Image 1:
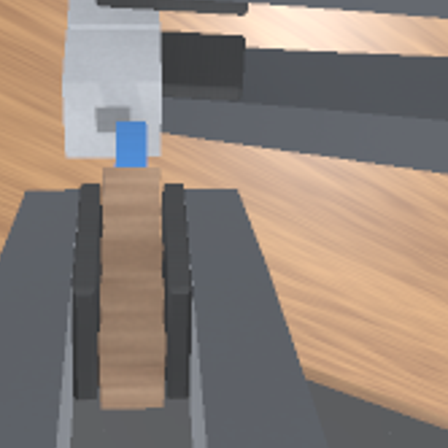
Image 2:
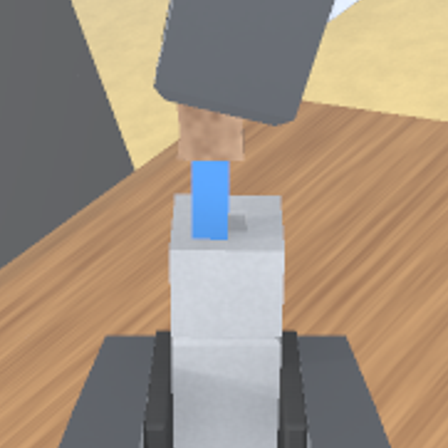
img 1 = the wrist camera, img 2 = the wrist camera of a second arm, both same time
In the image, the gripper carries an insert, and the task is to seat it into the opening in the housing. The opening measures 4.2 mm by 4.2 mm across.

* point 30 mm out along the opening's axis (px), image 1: [108, 297]
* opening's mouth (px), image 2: [227, 221]

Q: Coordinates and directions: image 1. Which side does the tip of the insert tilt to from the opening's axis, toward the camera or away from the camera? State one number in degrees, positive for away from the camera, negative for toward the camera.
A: 0
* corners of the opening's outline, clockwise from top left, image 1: [96, 108], [128, 108], [128, 133], [96, 133]
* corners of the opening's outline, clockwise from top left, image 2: [209, 212], [245, 212], [246, 231], [208, 230]
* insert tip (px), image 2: [210, 230]
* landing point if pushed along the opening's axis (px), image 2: [210, 232]
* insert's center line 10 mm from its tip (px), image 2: [211, 151]

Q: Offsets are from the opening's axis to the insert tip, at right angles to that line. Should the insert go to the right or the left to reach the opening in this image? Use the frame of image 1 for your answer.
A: The left

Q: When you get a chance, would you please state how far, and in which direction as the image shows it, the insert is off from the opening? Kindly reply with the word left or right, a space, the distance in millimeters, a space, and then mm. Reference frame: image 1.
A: right 2.4 mm
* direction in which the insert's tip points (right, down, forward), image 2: [-0.04, 0.88, 0.48]
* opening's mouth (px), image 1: [112, 120]
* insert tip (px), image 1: [131, 132]
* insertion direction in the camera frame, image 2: [-0.03, 0.88, 0.48]

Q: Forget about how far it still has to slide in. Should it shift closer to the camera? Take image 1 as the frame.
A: Yes

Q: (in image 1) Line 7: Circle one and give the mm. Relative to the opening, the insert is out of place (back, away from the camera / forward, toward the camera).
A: Back, away from the camera, 1.9 mm
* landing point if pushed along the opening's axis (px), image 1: [131, 132]
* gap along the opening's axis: 0.2 mm
